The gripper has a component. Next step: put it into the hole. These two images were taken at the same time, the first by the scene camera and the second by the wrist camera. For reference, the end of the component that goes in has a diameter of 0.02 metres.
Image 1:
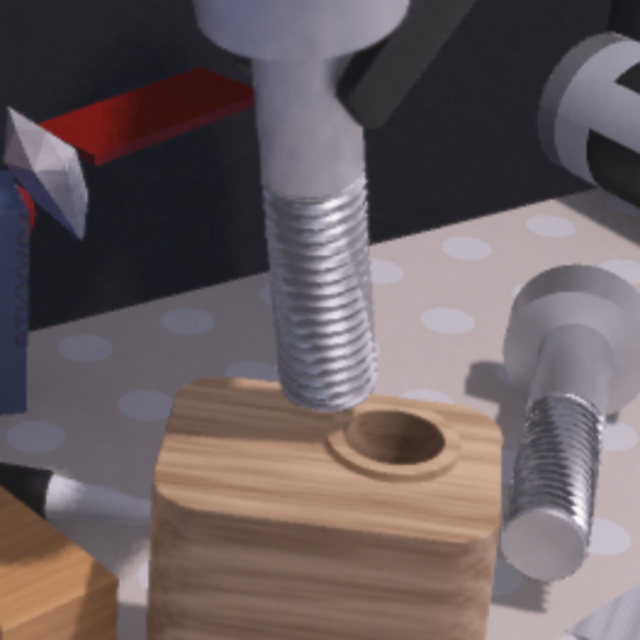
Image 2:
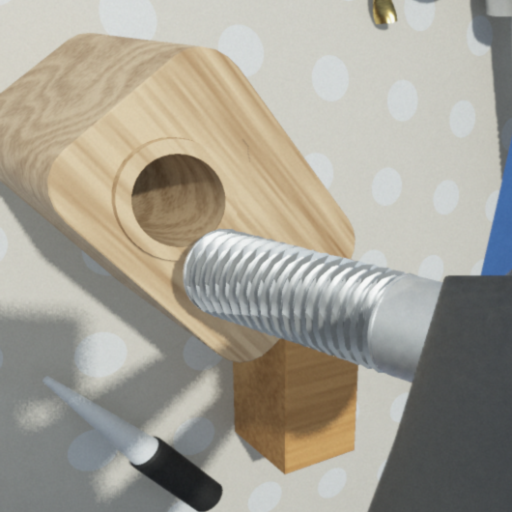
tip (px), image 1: (328, 382)
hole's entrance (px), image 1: (393, 436)
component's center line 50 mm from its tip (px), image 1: (313, 181)
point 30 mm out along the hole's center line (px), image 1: (406, 304)
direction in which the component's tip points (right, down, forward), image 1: [0.12, 0.83, 0.54]
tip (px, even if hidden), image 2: (219, 271)
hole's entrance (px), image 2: (180, 201)
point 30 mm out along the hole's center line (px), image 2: (247, 232)
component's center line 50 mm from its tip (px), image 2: (392, 322)
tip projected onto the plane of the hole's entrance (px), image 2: (205, 263)
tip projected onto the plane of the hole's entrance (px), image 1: (325, 413)

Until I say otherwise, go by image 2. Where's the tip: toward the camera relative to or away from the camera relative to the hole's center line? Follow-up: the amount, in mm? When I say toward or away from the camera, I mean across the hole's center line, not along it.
away, 12 mm

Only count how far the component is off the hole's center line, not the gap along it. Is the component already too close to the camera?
No

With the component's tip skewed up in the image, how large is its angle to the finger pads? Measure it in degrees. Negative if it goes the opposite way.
-0.5

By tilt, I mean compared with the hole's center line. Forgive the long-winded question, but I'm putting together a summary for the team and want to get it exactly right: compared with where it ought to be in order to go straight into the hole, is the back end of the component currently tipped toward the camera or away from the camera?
Away
